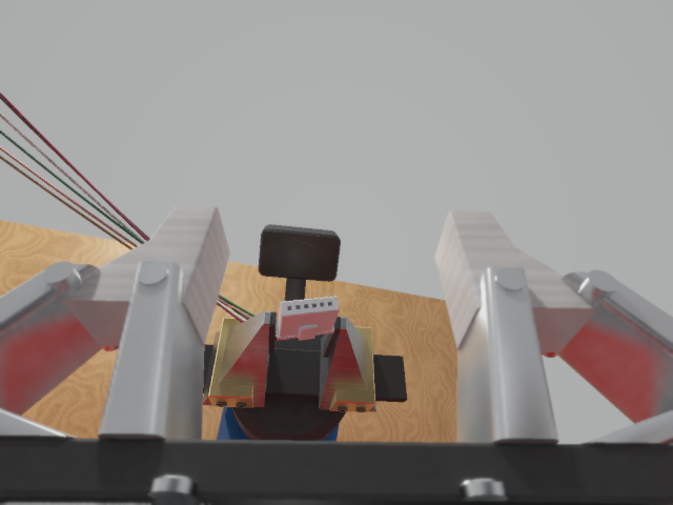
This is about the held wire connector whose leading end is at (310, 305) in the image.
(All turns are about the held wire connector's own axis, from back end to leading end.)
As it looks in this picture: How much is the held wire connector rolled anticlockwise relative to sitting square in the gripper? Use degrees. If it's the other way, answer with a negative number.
+11
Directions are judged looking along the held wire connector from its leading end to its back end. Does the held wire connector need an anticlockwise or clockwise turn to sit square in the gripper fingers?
clockwise
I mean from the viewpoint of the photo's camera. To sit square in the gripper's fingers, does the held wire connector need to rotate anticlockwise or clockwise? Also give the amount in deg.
clockwise, 11°
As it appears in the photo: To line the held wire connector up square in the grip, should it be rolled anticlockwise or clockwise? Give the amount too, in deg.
clockwise, 11°
